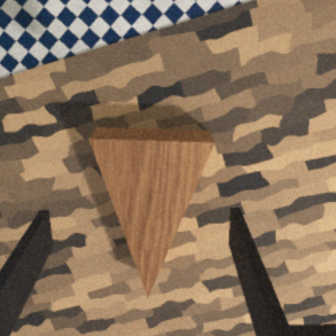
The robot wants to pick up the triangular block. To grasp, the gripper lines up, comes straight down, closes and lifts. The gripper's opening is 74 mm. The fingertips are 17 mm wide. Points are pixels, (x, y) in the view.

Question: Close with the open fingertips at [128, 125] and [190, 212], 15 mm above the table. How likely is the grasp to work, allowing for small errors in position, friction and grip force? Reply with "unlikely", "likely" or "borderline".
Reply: borderline
